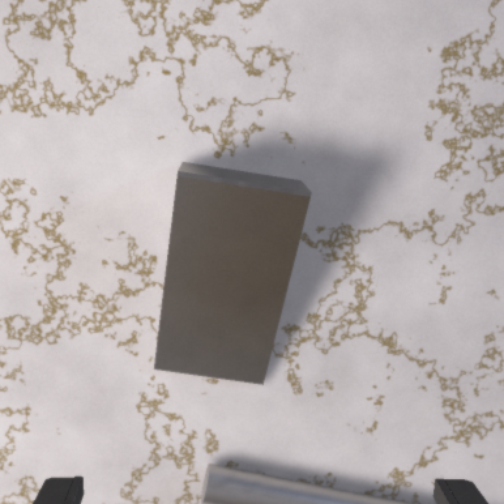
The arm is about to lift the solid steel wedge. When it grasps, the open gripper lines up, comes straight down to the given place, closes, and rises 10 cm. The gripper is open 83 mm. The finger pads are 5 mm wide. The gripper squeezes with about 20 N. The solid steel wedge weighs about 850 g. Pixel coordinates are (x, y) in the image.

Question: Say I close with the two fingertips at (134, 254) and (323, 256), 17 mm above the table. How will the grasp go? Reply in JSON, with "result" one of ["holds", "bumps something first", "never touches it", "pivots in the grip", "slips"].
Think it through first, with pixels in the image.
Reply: Way in: clear.
The fingers overlap it by 11 mm from their tips.
Width at the pads: 54 mm
Once gripped, the pads press on it about 10° from head-on.
Weight: about 850 g
Center of mass: (229, 254), 3 mm horizontally from the middle of where it's gripped
The pads can hold that.
Answer: {"result": "holds"}
